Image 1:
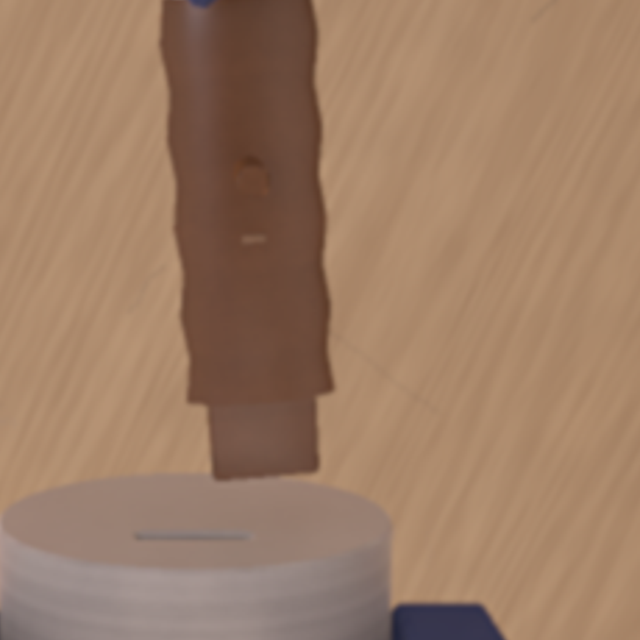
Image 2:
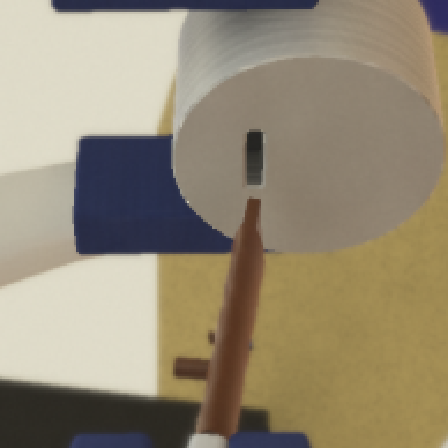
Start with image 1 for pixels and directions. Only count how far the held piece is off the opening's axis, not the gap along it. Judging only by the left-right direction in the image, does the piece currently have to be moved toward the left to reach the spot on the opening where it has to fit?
Yes
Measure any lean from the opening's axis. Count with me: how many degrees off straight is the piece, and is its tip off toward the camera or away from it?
7 degrees, away from the camera.
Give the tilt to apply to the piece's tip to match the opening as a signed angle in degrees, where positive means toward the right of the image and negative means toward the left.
-4°
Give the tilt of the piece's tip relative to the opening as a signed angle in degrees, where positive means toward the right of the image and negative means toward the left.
+4°
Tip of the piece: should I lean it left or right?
Left.
